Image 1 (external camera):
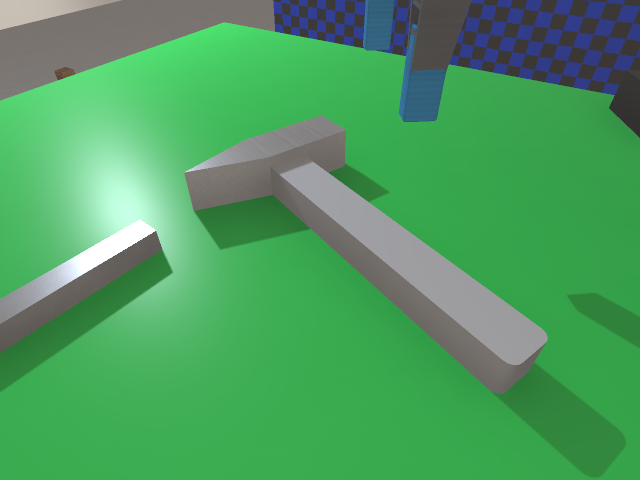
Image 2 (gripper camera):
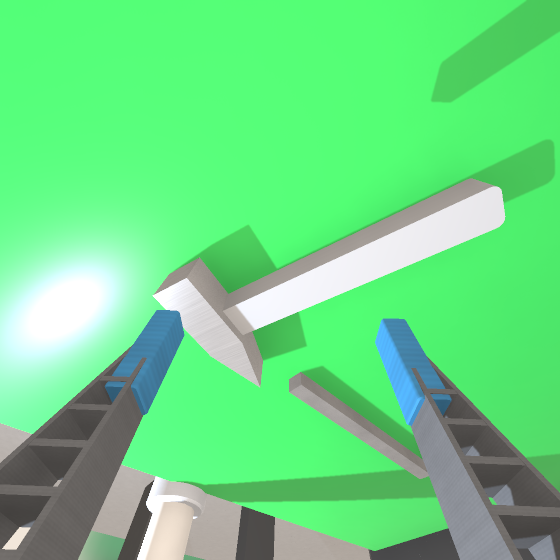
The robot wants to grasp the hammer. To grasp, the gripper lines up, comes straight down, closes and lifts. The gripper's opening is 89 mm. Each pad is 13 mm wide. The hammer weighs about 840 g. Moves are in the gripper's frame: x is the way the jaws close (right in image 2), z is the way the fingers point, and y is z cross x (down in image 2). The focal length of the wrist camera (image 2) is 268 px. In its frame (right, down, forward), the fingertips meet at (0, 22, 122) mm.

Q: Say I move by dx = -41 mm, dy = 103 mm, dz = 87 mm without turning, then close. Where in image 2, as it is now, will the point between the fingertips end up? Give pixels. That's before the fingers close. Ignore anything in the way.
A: (235, 347)

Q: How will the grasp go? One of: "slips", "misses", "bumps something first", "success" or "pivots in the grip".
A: pivots in the grip

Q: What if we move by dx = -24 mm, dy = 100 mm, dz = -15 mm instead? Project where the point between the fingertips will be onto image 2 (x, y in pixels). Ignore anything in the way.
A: (234, 469)

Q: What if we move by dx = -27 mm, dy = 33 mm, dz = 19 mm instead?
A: (232, 347)
